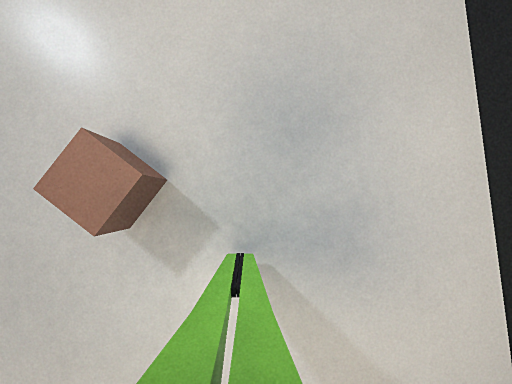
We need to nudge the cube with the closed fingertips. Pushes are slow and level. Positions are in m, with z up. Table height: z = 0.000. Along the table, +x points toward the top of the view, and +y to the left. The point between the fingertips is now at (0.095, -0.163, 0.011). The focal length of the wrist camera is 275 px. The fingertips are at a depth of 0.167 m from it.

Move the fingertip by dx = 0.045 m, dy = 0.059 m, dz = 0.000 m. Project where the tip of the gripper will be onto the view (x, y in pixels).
(143, 182)

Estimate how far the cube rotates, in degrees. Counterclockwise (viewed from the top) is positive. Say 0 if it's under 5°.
7

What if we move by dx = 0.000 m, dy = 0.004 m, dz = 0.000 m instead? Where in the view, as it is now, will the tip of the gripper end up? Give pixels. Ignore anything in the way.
(234, 256)
